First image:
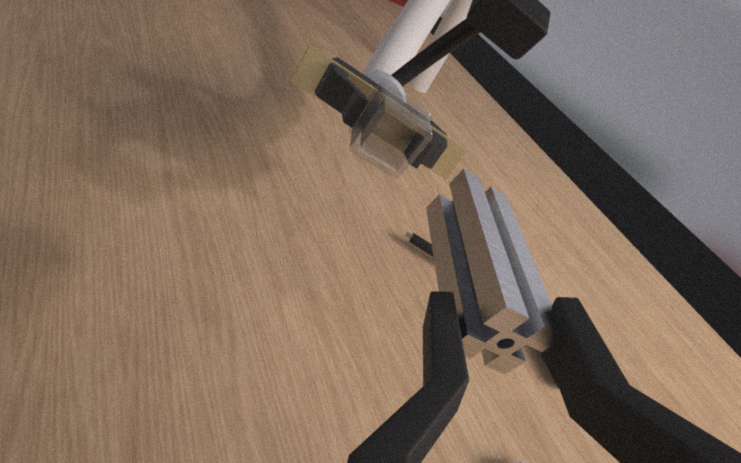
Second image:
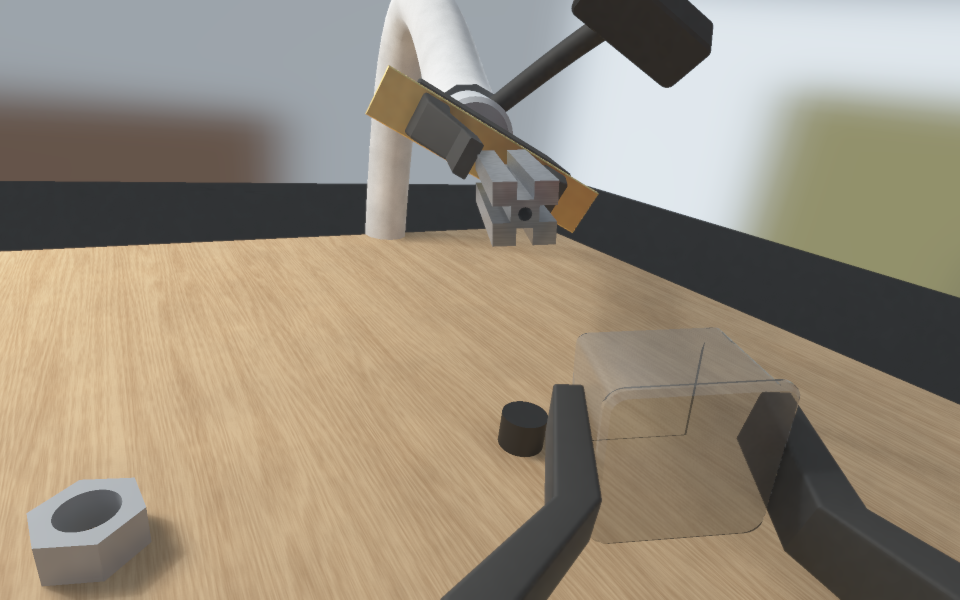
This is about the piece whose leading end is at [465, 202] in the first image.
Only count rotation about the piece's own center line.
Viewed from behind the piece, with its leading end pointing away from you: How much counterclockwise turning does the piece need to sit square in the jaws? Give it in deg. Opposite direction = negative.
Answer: 31
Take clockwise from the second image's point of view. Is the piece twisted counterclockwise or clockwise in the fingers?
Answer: counterclockwise
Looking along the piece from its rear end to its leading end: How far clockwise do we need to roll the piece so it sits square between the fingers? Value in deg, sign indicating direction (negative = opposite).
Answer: -31
